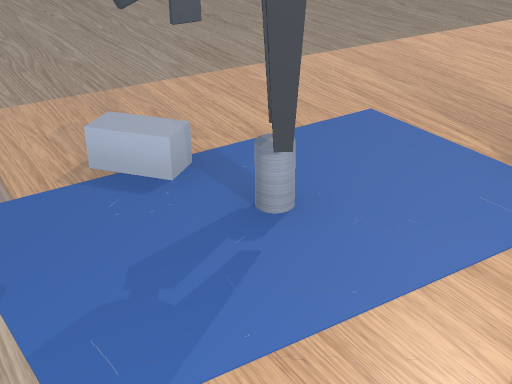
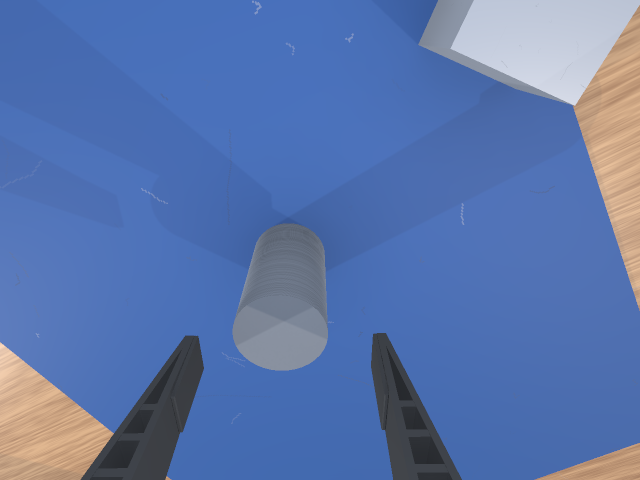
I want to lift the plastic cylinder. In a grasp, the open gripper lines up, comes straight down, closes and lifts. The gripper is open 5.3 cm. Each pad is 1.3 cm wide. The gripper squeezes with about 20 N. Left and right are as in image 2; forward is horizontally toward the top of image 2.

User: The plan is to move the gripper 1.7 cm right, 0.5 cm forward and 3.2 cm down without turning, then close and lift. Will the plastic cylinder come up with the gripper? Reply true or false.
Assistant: false

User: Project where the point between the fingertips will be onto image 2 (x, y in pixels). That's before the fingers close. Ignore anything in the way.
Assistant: (337, 282)

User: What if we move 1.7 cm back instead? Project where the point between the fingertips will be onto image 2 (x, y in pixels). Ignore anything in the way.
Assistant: (288, 390)

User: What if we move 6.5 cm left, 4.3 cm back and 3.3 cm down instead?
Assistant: (142, 375)

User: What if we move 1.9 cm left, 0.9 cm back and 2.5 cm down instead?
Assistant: (241, 322)
